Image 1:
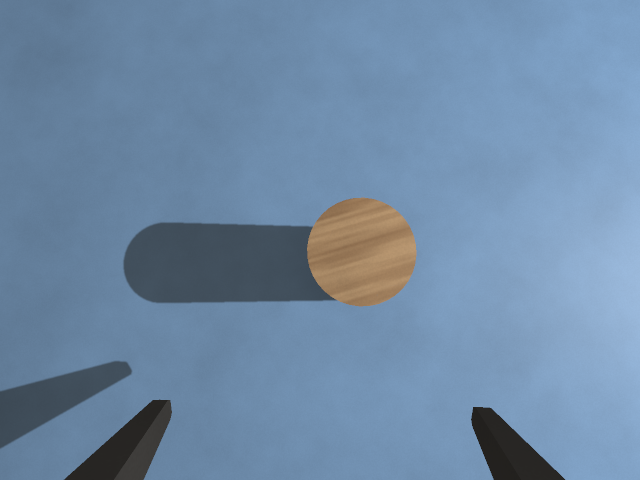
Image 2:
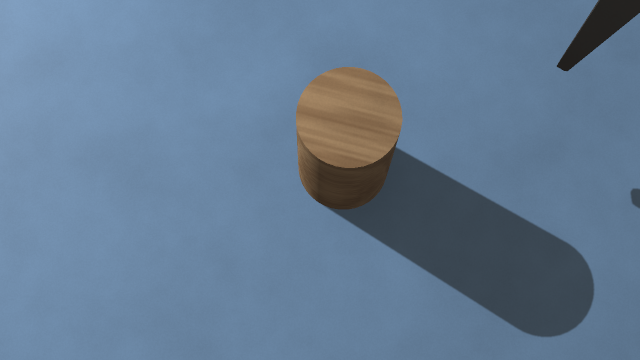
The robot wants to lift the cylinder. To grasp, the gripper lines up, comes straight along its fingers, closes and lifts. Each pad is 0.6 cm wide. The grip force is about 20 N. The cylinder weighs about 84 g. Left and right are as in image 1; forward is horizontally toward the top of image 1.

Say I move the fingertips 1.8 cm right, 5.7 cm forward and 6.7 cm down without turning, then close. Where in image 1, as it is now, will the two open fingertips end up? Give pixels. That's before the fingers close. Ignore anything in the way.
(261, 251) and (449, 255)

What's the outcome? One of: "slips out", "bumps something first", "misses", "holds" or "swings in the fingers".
holds

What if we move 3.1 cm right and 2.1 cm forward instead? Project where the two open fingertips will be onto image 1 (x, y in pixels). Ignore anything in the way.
(268, 340) and (563, 347)

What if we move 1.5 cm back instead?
(168, 456) and (474, 464)
